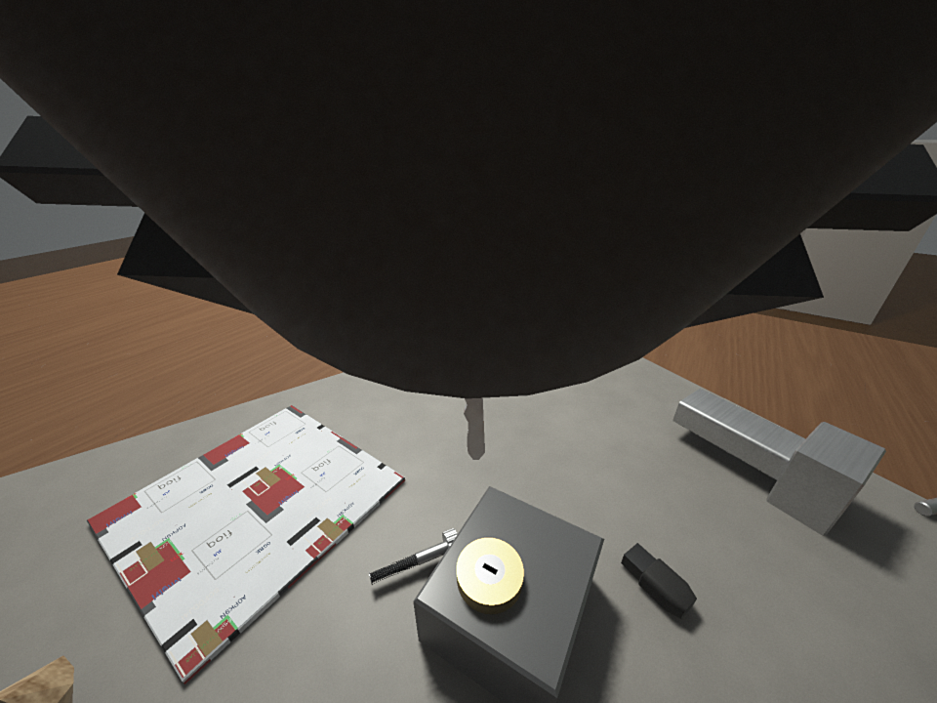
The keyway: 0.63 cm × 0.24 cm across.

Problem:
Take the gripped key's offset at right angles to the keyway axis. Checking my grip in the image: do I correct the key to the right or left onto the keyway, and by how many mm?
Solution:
Right, 6 mm
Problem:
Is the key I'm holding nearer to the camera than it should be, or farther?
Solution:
It's farther than it should be.
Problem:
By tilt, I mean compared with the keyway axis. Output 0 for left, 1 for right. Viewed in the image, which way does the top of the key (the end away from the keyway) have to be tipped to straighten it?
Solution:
1
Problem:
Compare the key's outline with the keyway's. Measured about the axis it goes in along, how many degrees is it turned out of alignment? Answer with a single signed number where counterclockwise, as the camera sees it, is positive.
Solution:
+29 degrees
